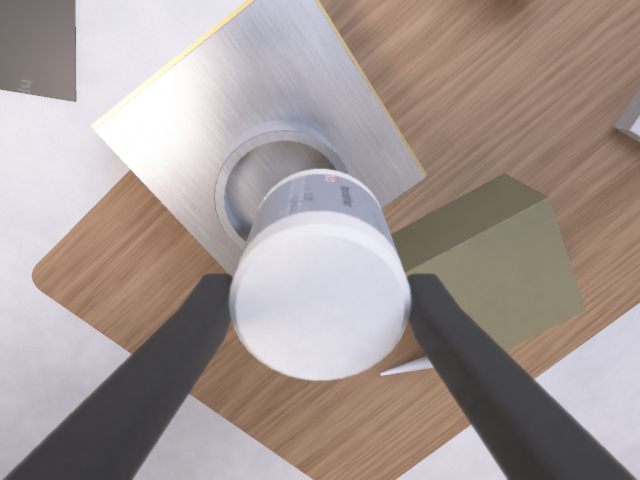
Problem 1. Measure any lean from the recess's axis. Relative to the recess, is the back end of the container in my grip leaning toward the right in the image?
No
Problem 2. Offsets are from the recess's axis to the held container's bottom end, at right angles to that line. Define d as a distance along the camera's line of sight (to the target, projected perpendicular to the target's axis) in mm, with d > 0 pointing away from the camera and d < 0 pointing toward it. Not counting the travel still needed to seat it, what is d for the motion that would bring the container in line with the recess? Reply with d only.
-5.1
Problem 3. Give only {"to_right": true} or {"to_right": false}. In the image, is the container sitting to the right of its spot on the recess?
{"to_right": true}
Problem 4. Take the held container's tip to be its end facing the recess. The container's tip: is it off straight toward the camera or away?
Away, by 2°.
